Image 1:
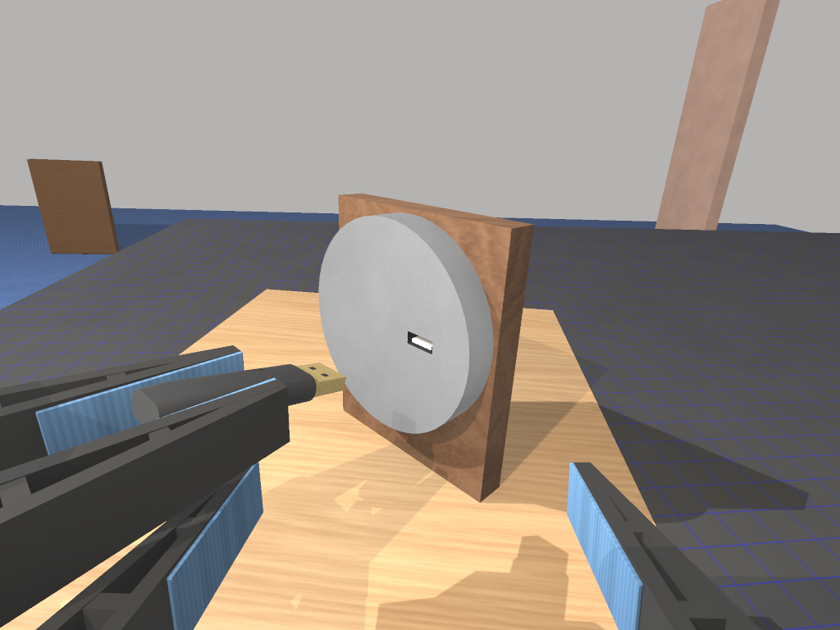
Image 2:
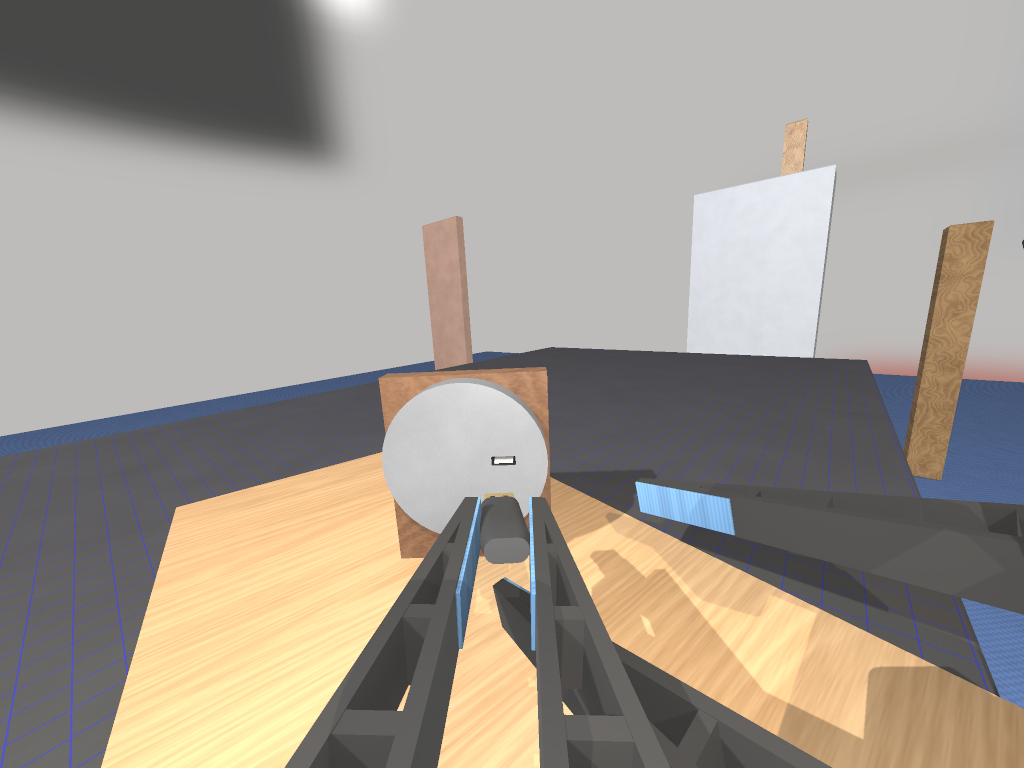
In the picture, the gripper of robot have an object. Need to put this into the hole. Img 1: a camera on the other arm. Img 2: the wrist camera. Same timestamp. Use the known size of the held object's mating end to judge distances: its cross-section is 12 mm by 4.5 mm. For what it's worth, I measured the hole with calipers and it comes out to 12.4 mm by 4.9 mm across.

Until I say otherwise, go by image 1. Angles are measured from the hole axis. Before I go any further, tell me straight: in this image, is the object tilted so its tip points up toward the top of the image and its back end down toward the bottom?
No
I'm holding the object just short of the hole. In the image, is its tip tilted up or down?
Down
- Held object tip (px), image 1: (331, 376)
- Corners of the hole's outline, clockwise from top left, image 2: (491, 456), (515, 455), (515, 464), (491, 465)
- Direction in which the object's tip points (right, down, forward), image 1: [0.57, -0.04, 0.82]
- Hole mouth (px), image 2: (503, 460)
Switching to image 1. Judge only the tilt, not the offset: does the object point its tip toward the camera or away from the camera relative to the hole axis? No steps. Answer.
Away
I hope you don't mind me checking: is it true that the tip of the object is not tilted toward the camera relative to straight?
Yes
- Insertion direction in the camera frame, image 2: [0.03, -0.21, 0.98]
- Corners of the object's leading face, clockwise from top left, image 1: (319, 362), (346, 376), (343, 390), (316, 375)
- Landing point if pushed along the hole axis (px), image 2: (503, 460)
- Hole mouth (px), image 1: (419, 342)
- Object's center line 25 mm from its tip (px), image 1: (260, 389)
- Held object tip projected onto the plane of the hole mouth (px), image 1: (419, 342)
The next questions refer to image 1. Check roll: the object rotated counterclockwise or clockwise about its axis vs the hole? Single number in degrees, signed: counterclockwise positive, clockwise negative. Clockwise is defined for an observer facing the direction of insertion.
-2
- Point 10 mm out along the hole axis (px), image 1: (399, 350)
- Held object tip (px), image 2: (498, 498)
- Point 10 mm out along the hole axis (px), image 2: (502, 469)
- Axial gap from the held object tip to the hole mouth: 37.9 mm
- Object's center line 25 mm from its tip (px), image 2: (501, 517)
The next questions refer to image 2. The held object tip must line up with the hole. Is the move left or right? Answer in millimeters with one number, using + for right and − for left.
0.0
